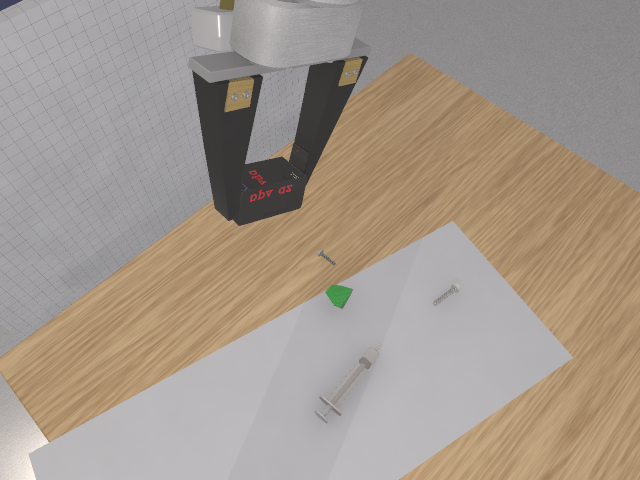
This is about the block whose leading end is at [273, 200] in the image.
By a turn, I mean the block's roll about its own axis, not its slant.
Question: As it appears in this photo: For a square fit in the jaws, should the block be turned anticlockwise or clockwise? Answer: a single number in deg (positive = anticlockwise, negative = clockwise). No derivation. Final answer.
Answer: 0
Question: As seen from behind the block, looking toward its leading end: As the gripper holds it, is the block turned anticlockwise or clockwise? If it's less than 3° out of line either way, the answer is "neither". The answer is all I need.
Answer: neither
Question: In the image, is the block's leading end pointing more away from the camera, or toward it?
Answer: Toward
